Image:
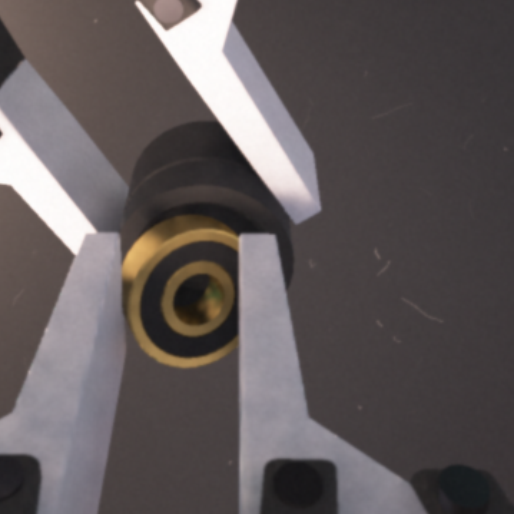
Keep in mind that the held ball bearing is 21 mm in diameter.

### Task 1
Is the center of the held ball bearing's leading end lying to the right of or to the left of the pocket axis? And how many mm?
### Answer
2.8 mm left
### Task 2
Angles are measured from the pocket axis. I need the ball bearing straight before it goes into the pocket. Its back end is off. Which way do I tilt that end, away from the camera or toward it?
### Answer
Away from the camera.
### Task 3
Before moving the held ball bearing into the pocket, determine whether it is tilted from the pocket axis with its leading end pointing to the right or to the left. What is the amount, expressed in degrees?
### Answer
20° left
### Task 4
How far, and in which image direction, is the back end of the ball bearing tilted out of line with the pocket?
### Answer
20° to the right
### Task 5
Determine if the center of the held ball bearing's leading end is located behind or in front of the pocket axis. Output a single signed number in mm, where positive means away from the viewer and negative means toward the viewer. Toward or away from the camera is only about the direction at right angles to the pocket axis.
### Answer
-2.9
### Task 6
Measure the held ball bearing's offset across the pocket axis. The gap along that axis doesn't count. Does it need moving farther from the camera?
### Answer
Yes.
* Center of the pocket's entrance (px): x=203, y=263
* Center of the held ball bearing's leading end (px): x=184, y=281
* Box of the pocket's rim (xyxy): [139, 207, 268, 316]
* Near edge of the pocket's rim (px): x=208, y=207
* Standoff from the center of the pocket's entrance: 8.6 mm
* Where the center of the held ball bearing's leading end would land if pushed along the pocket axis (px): x=188, y=247
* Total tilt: 25°
